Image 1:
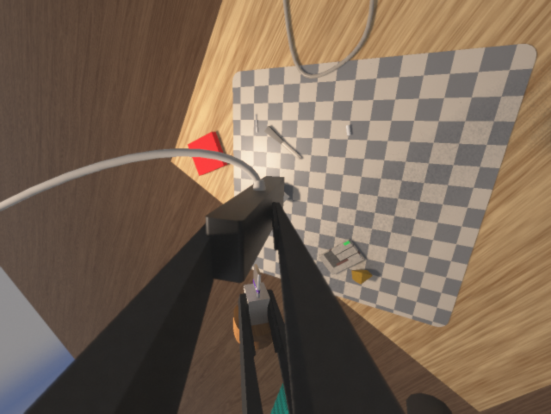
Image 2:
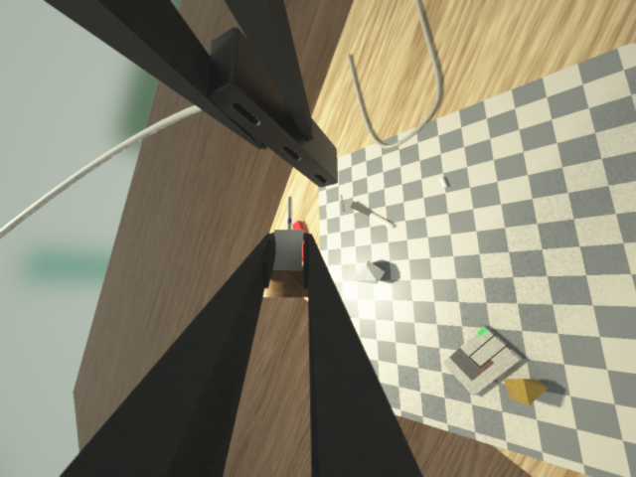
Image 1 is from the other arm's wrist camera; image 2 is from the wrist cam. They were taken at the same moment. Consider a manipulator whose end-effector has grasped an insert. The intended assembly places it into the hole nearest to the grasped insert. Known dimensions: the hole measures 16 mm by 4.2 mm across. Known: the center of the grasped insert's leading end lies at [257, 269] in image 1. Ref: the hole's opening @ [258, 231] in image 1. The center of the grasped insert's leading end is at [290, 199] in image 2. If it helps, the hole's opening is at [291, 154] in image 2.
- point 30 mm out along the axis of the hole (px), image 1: [258, 271]
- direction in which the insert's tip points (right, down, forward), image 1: [0.05, -0.95, -0.32]
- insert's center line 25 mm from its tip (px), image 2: [289, 242]
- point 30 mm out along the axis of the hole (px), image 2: [291, 201]
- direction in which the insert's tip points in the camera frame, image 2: [0.01, -0.99, 0.17]
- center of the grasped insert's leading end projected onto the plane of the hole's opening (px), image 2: [290, 154]
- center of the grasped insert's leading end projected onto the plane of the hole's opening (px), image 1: [257, 231]
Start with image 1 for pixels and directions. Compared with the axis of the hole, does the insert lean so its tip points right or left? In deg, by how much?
2° right
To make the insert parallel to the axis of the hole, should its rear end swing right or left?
right
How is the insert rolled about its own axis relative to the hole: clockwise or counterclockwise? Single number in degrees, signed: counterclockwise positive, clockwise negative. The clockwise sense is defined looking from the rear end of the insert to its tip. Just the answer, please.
-29
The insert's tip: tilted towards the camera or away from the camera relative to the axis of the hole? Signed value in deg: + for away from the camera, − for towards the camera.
-3
